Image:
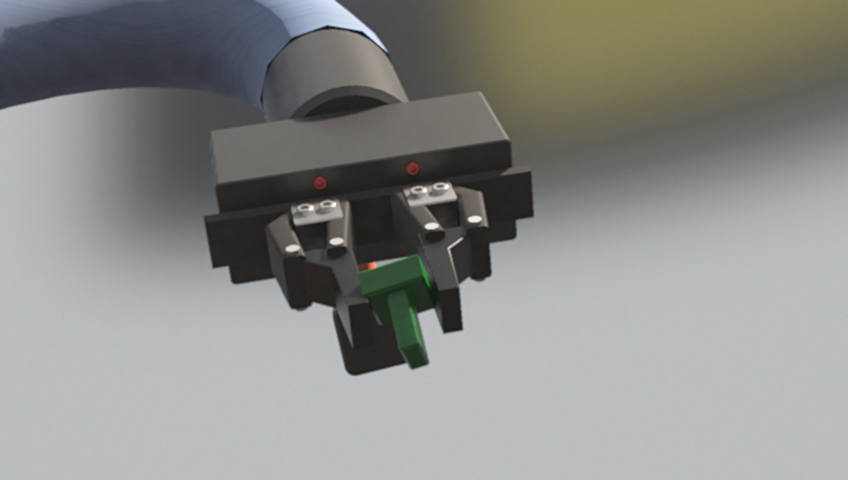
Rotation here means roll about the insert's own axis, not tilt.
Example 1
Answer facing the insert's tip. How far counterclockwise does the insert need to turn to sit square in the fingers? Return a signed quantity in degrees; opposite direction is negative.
-14.3
